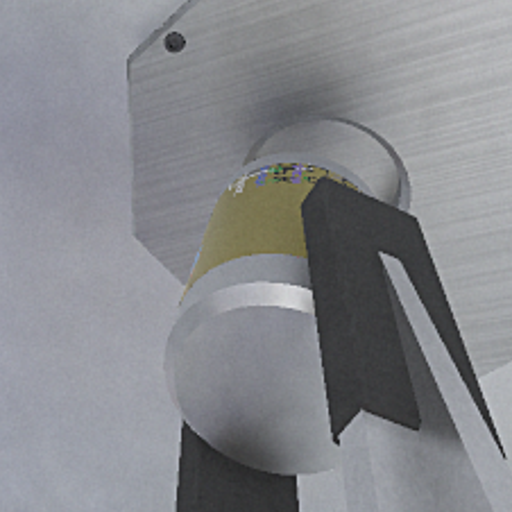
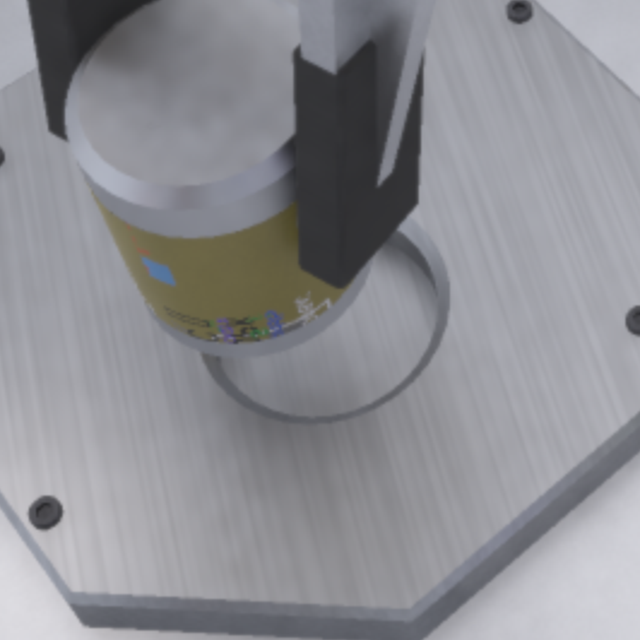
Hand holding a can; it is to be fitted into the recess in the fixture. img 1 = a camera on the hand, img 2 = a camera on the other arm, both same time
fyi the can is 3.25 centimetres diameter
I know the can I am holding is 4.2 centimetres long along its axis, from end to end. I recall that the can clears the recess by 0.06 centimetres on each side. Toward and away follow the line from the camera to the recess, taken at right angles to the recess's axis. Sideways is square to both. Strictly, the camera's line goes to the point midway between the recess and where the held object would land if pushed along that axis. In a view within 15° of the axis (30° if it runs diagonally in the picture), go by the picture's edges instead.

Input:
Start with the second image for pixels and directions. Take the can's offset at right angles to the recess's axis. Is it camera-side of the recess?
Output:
Yes.

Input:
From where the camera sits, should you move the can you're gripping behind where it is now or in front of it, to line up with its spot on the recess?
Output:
Behind

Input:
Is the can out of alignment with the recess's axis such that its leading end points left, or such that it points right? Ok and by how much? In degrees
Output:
1° right

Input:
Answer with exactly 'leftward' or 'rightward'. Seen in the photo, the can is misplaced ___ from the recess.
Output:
leftward

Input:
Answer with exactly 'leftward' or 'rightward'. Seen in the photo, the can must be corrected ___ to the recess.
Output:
rightward

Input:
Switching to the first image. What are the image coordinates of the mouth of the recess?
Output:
(323, 192)

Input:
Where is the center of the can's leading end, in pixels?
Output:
(298, 224)

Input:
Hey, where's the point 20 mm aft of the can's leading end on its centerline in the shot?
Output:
(289, 290)

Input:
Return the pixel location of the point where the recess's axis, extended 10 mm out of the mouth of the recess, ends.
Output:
(320, 217)

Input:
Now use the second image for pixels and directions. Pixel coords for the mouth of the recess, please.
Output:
(323, 304)

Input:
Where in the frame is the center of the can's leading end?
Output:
(259, 256)

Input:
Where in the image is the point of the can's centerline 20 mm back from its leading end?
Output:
(232, 179)

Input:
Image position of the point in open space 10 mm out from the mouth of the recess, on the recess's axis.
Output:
(314, 272)

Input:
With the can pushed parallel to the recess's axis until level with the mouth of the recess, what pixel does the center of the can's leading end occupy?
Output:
(281, 326)

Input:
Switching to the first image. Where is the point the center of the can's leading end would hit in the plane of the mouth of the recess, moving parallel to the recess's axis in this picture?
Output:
(306, 168)

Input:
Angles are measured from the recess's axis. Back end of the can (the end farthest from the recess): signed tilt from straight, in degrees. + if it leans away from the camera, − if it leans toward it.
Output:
-2°
